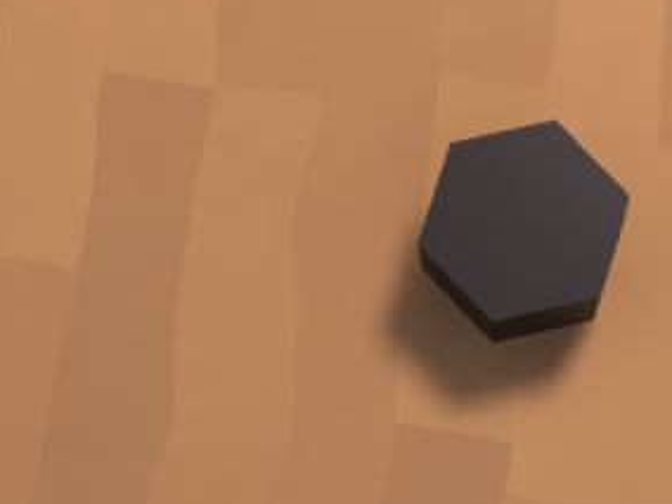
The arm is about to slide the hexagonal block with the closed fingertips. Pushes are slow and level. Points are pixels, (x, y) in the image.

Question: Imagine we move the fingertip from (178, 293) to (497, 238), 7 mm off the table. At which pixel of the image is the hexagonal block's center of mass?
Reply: (523, 233)

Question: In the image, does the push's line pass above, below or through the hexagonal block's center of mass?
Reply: Through it

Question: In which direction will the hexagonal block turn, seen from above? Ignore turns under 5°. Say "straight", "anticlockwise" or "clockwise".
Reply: straight
